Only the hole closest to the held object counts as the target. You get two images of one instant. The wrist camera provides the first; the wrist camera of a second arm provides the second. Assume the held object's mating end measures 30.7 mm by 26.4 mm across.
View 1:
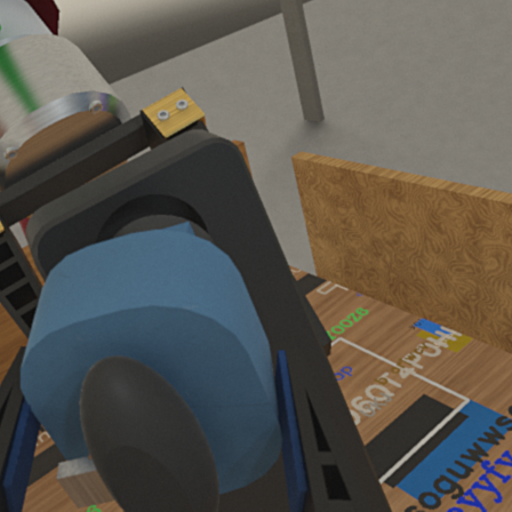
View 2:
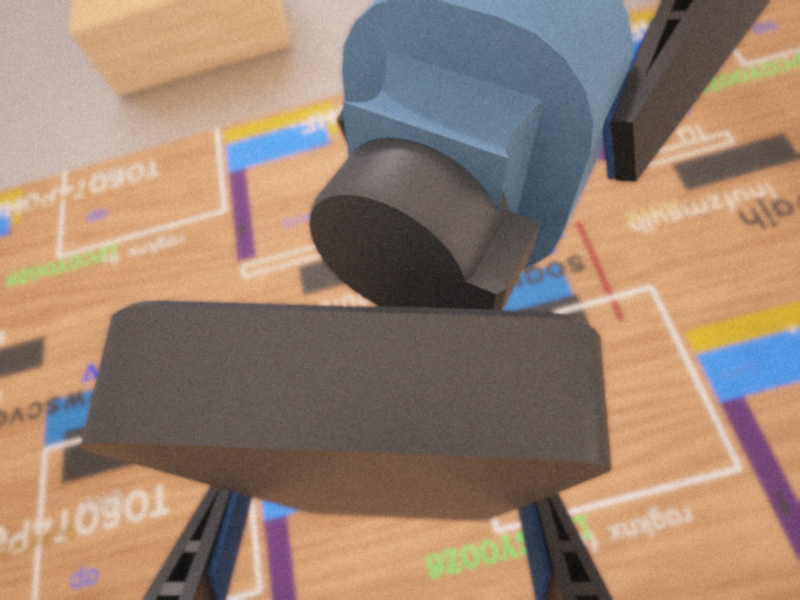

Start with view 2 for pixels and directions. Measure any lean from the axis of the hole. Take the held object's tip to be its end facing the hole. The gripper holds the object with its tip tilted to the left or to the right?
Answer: The tip is tilted to the left.
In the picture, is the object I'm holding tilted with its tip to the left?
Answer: Yes
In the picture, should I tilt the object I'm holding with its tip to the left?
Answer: No
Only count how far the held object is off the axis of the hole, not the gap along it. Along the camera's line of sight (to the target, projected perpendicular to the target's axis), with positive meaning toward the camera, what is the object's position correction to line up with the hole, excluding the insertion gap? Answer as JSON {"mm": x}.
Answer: {"mm": -2.8}
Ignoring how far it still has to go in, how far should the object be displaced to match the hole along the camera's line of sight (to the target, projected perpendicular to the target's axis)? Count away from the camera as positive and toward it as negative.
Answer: +2.8 mm
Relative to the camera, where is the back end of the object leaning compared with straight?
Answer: Away from the camera
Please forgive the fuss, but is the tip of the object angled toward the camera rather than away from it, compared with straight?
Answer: Yes
